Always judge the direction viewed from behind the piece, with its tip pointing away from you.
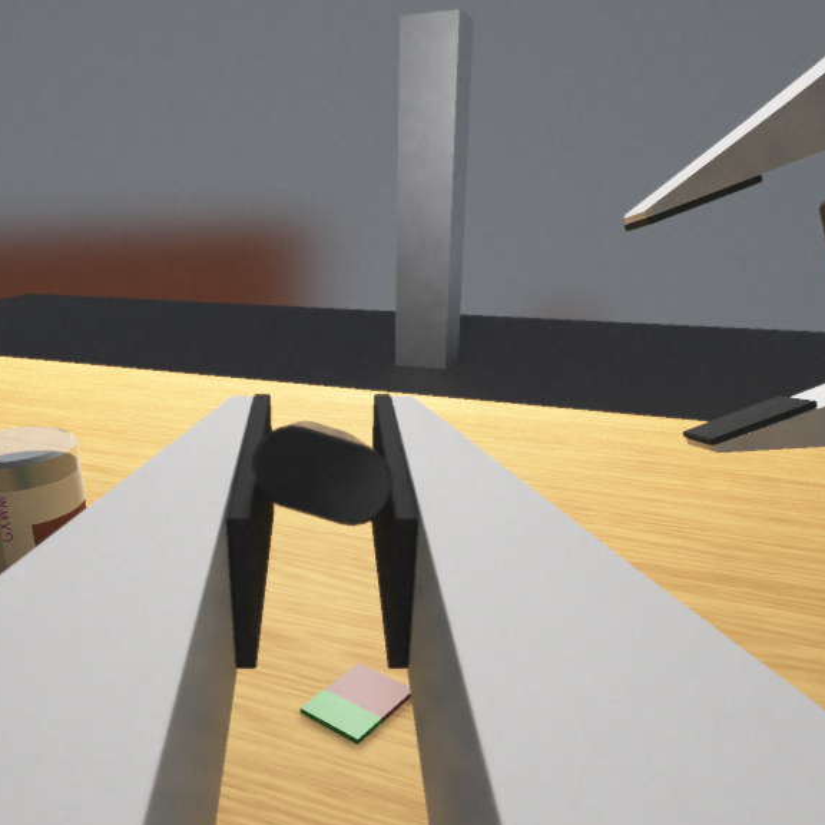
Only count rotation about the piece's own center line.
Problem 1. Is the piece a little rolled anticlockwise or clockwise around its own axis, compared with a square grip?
Clockwise

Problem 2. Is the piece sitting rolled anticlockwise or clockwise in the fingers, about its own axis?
Clockwise
